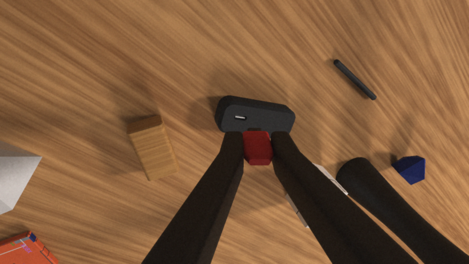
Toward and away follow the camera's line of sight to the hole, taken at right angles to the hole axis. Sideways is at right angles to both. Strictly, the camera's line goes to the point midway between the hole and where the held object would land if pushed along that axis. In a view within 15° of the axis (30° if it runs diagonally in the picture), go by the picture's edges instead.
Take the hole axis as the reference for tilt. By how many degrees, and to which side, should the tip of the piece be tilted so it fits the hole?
11° to the left
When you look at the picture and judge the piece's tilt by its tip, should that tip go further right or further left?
The tip should go further left.
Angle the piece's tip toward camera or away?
toward
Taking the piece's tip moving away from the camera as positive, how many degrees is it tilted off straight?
13°
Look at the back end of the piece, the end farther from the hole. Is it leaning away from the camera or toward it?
Toward it
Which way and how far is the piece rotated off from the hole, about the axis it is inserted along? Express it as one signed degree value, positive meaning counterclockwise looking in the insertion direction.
+16°
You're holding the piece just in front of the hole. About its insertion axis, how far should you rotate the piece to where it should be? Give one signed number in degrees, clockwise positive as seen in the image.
+16°
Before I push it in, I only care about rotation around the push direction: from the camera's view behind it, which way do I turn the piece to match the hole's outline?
Clockwise
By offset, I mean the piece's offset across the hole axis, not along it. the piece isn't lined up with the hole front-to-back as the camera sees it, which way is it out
forward, toward the camera
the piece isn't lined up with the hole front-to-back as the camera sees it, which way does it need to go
back, away from the camera
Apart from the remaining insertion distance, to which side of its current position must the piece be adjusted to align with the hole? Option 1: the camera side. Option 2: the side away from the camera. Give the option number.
2
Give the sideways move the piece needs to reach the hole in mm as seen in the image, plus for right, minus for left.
-3 mm
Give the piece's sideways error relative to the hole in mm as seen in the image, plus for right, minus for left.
+3 mm
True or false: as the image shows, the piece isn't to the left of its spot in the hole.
True
